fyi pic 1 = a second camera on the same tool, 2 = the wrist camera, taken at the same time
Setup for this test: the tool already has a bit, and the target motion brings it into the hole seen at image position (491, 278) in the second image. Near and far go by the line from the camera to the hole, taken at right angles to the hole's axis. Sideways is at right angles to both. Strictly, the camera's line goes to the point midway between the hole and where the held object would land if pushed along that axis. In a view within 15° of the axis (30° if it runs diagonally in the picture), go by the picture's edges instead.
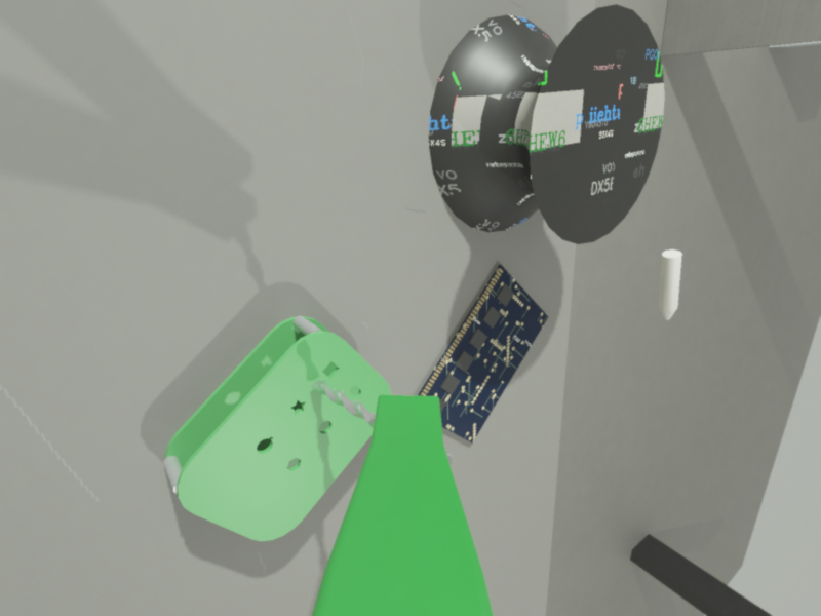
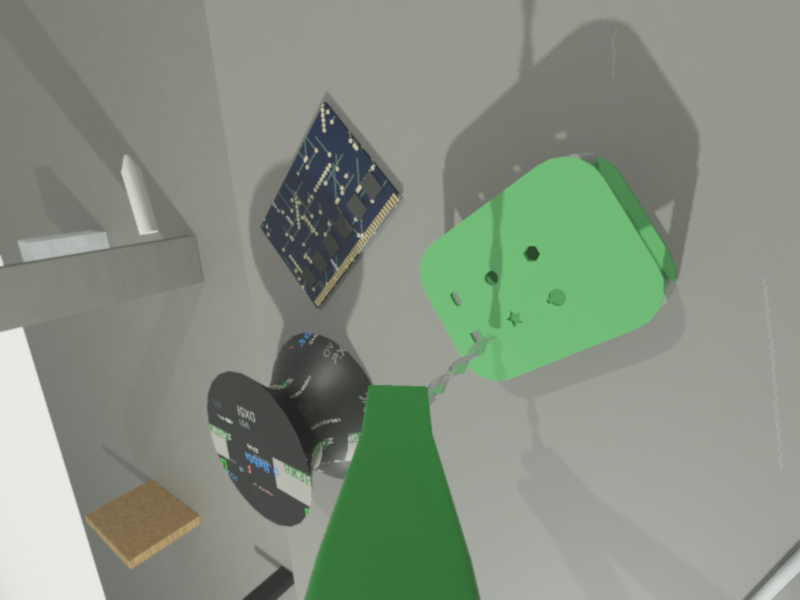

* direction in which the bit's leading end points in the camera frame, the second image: [0.62, -0.39, 0.68]
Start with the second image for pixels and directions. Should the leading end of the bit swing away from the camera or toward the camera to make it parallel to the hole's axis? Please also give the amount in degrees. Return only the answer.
away, 6°
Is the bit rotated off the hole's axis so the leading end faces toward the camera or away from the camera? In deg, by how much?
toward, 6°
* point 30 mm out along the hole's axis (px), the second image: [446, 299]
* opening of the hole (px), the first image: [325, 427]
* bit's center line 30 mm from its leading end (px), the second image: [447, 378]
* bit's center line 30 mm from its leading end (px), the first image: [358, 409]
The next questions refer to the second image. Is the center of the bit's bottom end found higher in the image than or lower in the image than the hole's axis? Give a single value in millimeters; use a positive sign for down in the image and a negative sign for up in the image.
+19
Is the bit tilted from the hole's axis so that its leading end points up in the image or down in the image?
up
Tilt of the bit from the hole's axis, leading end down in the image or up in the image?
up
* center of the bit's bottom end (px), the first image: [317, 383]
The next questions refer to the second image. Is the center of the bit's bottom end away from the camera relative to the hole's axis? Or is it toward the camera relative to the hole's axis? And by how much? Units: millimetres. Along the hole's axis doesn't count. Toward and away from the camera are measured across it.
away, 12 mm
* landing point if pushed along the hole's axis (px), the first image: [314, 381]
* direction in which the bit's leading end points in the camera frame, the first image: [-0.60, -0.15, 0.78]
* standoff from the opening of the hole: 2 mm
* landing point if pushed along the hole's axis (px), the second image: [494, 335]
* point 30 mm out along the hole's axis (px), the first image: [365, 468]
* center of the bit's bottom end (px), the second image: [491, 337]
